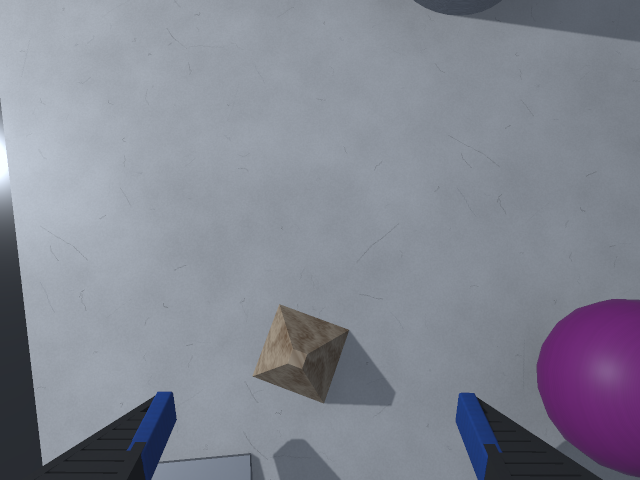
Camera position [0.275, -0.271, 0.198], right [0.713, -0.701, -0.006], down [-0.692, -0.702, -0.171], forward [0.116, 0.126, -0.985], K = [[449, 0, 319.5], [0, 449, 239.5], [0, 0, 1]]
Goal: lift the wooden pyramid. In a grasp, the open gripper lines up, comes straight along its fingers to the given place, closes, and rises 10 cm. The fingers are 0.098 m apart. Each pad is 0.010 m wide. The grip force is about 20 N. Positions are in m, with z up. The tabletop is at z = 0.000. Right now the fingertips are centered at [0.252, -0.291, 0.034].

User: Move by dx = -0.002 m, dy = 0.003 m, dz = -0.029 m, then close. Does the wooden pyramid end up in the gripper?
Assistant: No.

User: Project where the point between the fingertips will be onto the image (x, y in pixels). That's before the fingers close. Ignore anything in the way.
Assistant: [307, 391]

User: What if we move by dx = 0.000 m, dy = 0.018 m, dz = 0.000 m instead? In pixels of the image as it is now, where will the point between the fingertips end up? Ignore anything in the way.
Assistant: [280, 369]
